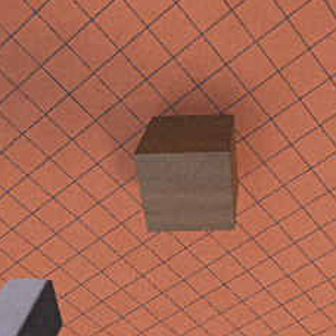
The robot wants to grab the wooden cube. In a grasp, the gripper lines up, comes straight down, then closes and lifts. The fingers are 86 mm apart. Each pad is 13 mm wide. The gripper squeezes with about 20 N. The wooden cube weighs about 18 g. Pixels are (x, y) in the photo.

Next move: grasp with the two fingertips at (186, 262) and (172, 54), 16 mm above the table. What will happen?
It's held firmly, and lifts cleanly.
